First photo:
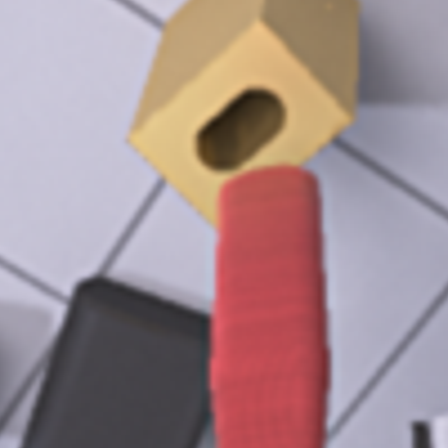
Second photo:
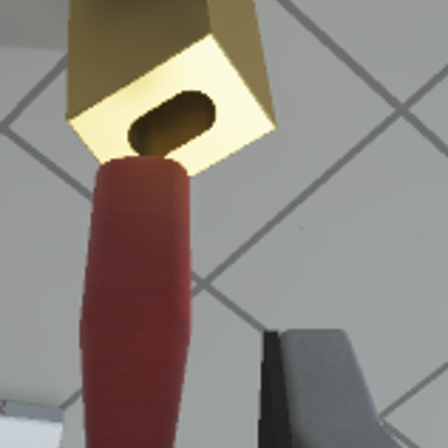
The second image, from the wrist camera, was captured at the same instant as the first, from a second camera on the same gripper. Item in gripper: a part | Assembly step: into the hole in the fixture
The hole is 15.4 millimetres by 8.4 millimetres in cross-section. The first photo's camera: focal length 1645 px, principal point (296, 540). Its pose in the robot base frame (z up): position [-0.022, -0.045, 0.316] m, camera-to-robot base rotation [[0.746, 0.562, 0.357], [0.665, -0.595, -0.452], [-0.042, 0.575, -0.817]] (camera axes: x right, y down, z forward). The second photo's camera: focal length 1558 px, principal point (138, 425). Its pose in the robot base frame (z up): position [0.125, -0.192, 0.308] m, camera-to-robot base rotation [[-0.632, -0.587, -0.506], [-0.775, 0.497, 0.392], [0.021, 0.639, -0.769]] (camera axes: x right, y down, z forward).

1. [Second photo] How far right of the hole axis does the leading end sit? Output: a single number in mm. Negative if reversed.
-4.9

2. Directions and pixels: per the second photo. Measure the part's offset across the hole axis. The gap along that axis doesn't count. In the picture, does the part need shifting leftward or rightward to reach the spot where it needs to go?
It needs shifting rightward.

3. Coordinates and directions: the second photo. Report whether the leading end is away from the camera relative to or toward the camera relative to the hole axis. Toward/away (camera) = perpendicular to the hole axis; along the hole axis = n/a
toward

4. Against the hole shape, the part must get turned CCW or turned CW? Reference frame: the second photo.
CCW

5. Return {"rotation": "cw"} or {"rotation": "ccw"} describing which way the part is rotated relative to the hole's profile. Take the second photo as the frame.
{"rotation": "cw"}

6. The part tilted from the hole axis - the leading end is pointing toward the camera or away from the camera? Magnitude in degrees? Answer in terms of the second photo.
6° away

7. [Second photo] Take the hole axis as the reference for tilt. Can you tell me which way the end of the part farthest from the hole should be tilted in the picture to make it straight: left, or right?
Right

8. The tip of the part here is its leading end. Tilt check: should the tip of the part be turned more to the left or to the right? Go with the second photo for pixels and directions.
left
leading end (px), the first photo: (269, 179)
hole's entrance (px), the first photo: (240, 130)
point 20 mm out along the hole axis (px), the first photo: (229, 185)
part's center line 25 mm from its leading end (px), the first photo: (270, 275)
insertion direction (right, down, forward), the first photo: [0.04, -0.57, 0.82]
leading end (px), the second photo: (142, 168)
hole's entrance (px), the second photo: (171, 124)
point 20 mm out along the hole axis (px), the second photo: (176, 190)
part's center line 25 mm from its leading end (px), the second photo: (139, 246)
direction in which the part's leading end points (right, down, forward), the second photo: [0.02, -0.56, 0.83]
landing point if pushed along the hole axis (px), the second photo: (140, 116)
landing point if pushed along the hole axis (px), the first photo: (275, 136)

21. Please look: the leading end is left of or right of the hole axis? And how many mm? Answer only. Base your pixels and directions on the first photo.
5.2 mm right

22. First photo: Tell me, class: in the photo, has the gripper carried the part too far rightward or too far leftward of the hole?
It has carried it too far rightward.
